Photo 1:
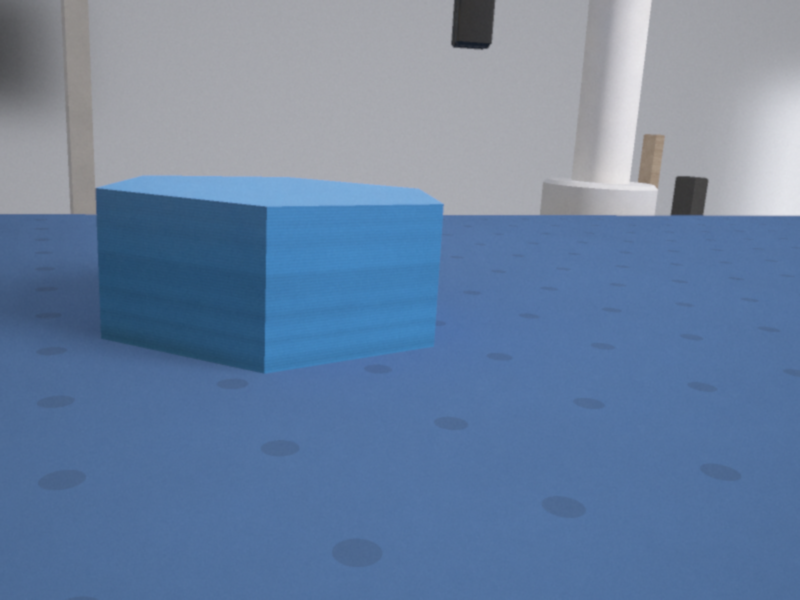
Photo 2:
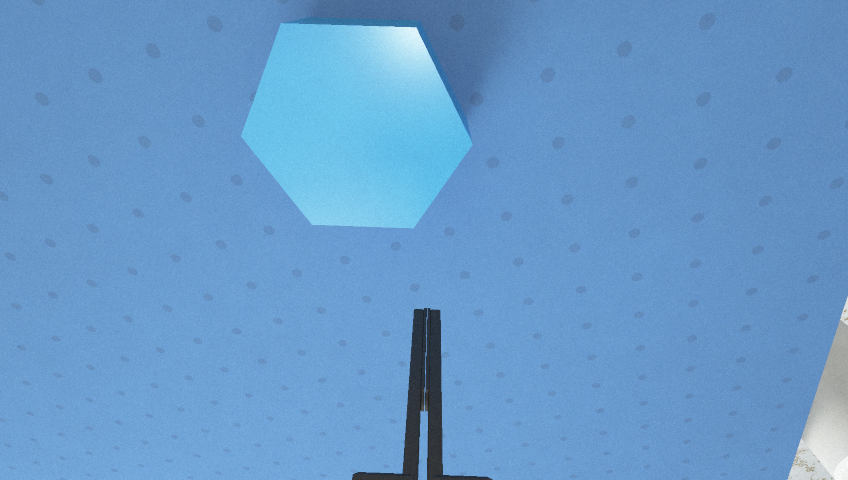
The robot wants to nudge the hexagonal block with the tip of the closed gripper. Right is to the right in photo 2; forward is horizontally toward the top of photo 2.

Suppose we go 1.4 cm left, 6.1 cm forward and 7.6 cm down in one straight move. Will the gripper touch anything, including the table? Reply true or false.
true
